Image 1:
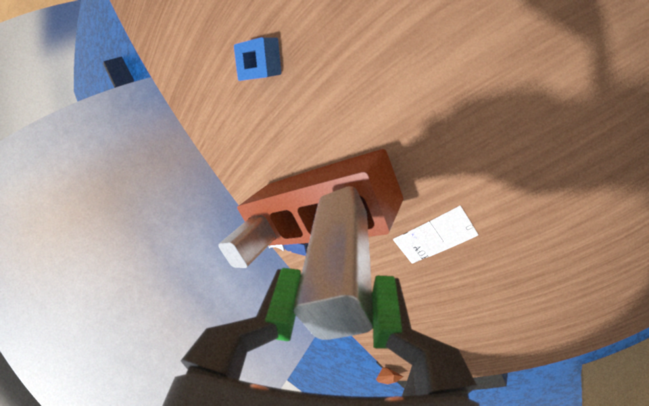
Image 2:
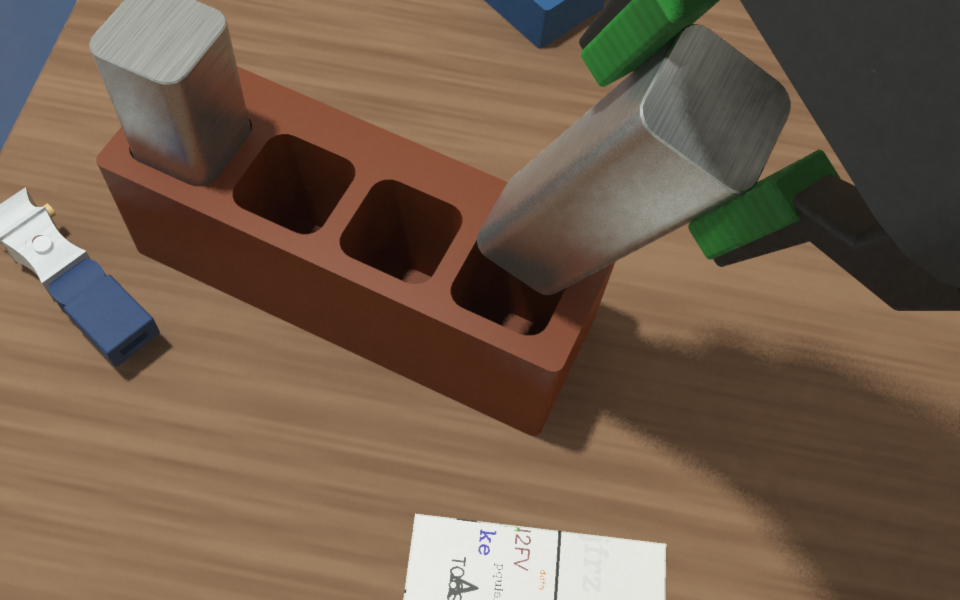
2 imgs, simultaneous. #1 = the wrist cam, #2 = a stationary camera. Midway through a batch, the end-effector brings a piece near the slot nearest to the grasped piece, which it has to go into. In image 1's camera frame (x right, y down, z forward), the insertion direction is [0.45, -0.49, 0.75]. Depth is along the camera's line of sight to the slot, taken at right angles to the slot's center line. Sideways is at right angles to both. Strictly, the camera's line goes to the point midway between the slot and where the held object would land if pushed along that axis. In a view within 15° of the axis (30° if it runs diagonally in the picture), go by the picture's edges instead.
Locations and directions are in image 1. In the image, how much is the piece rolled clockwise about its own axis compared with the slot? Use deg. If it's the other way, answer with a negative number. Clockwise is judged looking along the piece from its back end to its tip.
+1
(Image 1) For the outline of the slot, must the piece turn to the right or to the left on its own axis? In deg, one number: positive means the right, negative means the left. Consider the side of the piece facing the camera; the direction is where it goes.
-1
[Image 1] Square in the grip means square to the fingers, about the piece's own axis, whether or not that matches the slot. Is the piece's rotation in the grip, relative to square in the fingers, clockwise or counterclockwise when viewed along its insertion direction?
Counterclockwise
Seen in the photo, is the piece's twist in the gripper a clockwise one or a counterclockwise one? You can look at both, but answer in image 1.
It's a counterclockwise twist.
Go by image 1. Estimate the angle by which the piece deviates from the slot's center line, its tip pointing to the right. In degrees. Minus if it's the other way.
-17
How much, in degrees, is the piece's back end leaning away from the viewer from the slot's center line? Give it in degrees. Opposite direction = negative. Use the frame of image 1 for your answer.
-14
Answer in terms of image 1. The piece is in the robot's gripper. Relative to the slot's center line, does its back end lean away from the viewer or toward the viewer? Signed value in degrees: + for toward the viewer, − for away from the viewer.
+14
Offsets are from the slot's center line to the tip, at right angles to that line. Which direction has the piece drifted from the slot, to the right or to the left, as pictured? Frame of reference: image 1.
It has drifted to the left.
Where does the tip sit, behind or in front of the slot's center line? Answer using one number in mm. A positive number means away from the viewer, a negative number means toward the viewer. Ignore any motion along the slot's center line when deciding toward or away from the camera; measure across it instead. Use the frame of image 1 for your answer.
-6.6
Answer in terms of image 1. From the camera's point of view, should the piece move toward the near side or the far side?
Toward the far side.
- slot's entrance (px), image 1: (352, 214)
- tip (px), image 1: (343, 207)
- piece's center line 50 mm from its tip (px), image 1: (339, 258)
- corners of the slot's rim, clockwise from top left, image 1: (328, 200), (362, 193), (376, 228), (343, 232)
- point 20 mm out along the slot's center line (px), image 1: (340, 230)
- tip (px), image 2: (534, 234)
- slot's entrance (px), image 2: (512, 279)
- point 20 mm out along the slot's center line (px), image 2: (520, 240)
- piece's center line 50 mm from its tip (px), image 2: (623, 172)
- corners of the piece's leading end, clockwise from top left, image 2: (516, 167), (595, 223), (552, 302), (469, 246)
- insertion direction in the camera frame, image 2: [-0.06, 0.46, 0.88]
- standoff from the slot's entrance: 8.3 mm
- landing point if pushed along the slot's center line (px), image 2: (530, 250)
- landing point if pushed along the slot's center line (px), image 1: (347, 201)
